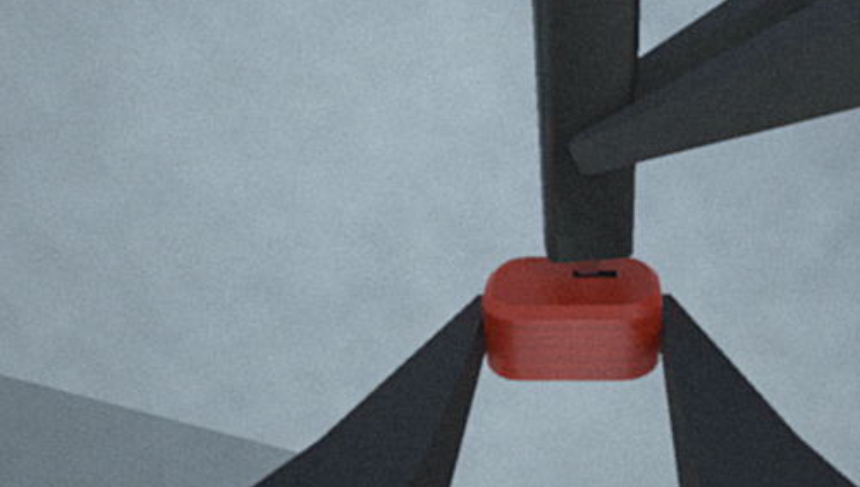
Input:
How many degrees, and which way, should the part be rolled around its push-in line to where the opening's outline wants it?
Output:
10° clockwise.

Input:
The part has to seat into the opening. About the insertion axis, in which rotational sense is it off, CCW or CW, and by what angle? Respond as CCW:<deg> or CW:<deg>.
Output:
CCW:10

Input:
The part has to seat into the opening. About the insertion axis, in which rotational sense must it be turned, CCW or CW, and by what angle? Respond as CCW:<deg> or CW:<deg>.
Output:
CW:10

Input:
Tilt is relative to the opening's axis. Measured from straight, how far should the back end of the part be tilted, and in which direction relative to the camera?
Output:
6°, toward the camera

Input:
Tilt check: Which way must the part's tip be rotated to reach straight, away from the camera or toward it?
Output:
The tip must be rotated 6° away from the camera.

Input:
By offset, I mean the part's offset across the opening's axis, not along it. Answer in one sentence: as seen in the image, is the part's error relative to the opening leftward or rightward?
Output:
Its error is leftward.

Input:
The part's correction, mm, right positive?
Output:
1.5 mm
